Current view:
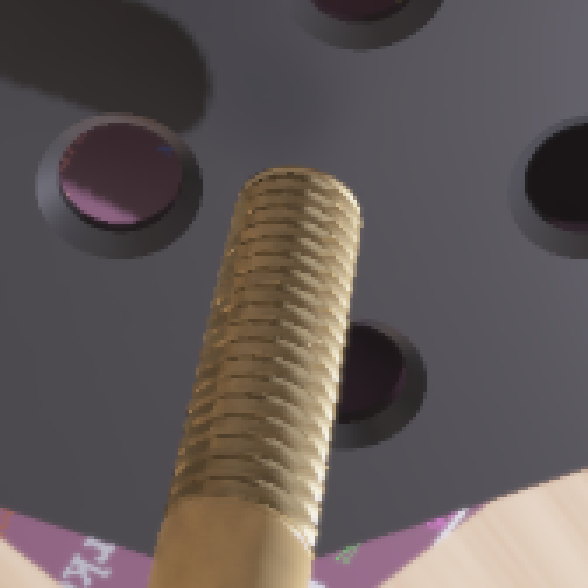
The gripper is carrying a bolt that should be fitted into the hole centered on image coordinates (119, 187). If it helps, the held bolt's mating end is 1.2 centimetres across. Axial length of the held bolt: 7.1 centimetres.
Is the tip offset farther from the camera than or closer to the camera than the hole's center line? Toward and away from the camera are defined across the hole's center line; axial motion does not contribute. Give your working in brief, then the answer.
Tip at [299, 208], hole at [119, 187]
Gap along the axis ≈ 10.6 mm
Pushed straight in, it lands at [291, 151]
Its miss has a component of 30.1 px closer to the camera
Scale that way ≈ 8.8 px/mm
Offset = 30.1 / 8.8 = 3.4 mm
=> closer
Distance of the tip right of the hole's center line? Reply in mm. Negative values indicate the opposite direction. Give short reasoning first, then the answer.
Tip at [299, 208], hole at [119, 187]
Gap along the axis ≈ 10.6 mm
Pushed straight in, it lands at [291, 151]
Its miss has a component of 173.3 px right
Scale that way ≈ 10.03 px/mm
Offset = 173.3 / 10.03 = 17.3 mm
=> +17.3
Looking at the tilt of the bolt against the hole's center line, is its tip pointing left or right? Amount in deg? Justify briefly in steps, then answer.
Tip at [299, 208]
30 mm back along its center line: [248, 479]
If it were straight, that would be at [328, 420]
The difference has a component of 79.8 px left
At about 12.96 px/mm, that's 79.8 / 12.96 = 6.2 mm
Its tail end leans asin(6.2 / 30) = 12° that way, so its tip points right
=> 12 degrees right
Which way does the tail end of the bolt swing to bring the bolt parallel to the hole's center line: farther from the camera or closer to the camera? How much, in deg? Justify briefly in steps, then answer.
If it were straight, the bolt would be seen about 32° from end-on
It's seen about 45° from end-on
Its tail end leans 45 - 32 = 13° farther from the camera, so its tip points closer to the camera
=> 13 degrees closer
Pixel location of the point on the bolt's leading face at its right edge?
[361, 215]
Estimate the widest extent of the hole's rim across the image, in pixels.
127
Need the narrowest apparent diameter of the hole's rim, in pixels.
110
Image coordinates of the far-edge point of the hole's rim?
[122, 242]
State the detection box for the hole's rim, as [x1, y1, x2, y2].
[56, 131, 182, 241]
